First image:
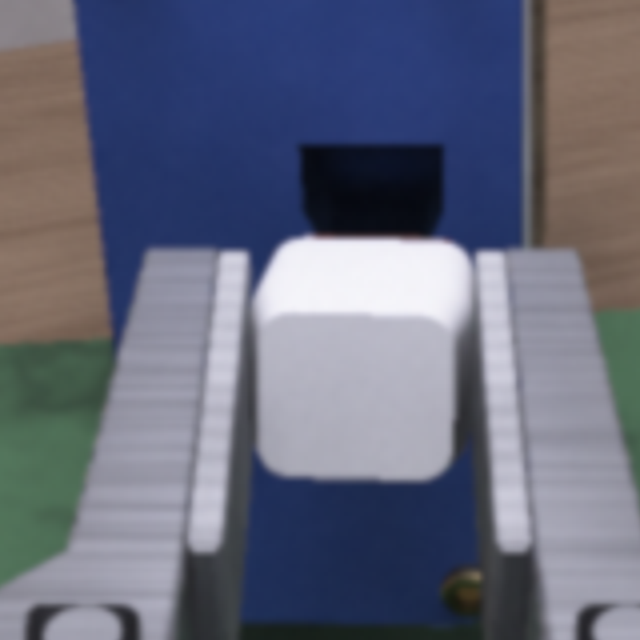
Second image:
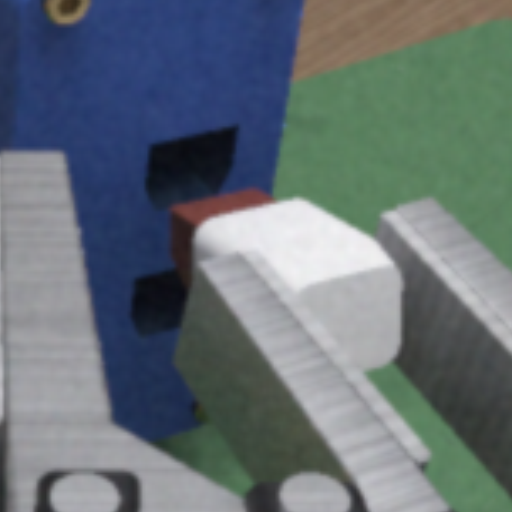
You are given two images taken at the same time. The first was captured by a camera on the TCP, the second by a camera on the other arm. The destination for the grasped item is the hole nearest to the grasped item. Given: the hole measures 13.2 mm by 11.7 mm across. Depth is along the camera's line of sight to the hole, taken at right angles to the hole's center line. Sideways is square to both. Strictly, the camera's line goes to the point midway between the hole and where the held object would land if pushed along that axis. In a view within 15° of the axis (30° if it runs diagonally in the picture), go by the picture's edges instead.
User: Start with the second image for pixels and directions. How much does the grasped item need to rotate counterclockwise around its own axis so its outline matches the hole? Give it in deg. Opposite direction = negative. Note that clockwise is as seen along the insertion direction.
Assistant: 2
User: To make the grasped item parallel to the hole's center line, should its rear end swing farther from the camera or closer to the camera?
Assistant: farther
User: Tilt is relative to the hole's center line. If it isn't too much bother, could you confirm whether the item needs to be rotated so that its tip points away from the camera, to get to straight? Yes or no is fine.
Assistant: No
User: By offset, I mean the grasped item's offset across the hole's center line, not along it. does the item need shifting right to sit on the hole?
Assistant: yes
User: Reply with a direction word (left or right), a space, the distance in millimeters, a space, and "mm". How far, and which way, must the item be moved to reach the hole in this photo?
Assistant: right 3.4 mm
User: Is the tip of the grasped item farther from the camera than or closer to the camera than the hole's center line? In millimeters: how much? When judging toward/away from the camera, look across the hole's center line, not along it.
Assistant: 5.9 mm farther
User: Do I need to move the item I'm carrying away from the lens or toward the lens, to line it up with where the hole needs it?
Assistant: I need to move it toward the lens.
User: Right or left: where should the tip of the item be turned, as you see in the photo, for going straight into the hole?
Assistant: right
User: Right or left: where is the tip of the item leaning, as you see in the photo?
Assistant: left
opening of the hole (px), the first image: (372, 199)
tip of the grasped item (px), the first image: (378, 298)
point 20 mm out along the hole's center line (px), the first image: (356, 312)
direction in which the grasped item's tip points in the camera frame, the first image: [0.06, -0.22, 0.97]
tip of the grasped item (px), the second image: (212, 237)
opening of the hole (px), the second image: (190, 170)
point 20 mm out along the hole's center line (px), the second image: (266, 260)
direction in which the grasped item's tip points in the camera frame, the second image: [-0.39, -0.29, 0.87]
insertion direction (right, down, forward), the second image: [-0.39, -0.55, 0.74]
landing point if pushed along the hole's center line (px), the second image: (189, 209)
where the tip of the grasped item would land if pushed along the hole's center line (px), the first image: (382, 263)
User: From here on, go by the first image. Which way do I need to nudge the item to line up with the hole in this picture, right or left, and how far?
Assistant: Left, 1.7 mm
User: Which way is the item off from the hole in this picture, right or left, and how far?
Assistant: Right, 1.7 mm
